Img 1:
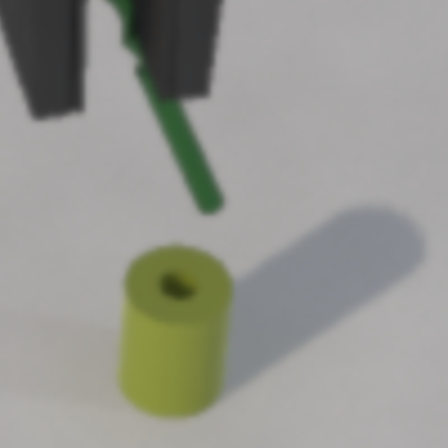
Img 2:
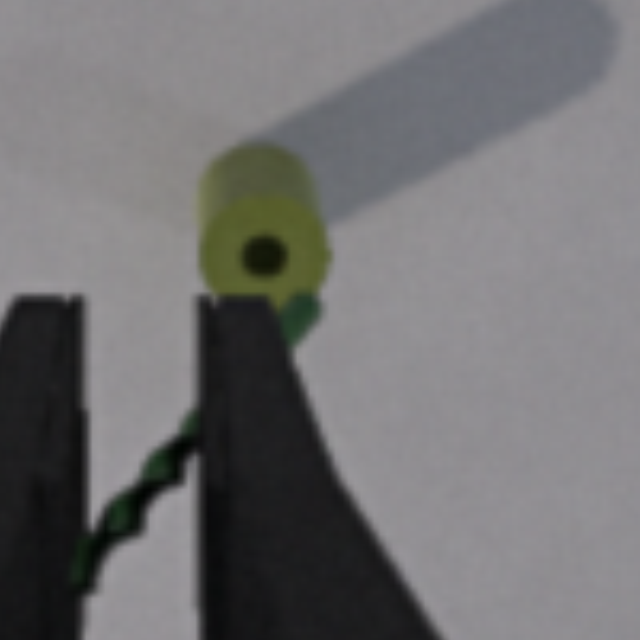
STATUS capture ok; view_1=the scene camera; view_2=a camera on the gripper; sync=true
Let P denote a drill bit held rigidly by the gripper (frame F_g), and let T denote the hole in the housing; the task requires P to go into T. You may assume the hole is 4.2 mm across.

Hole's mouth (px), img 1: [178, 284]
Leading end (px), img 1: [211, 205]
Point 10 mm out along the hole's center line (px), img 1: [184, 219]
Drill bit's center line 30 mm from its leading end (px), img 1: [126, 17]
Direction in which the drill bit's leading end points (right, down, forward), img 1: [0.36, 0.64, 0.68]
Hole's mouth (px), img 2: [264, 257]
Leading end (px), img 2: [306, 306]
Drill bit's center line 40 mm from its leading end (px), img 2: [128, 516]
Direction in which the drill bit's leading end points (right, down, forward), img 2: [0.36, -0.25, 0.90]
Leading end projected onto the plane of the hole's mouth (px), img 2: [297, 256]
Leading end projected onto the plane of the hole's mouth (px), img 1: [204, 280]
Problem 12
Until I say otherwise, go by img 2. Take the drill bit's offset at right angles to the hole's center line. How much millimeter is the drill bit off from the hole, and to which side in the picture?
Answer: 3 mm to the right
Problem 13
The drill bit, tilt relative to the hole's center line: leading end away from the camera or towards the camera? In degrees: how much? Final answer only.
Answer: Away, 5 degrees
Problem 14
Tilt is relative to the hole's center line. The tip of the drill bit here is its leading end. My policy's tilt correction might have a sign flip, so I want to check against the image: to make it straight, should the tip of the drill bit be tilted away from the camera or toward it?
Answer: The tip should be tilted toward the camera.
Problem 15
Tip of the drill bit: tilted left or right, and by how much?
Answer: Right by 20°
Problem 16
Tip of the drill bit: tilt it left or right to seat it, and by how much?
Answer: Left by 20°
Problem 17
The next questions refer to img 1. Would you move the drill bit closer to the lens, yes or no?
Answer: Yes
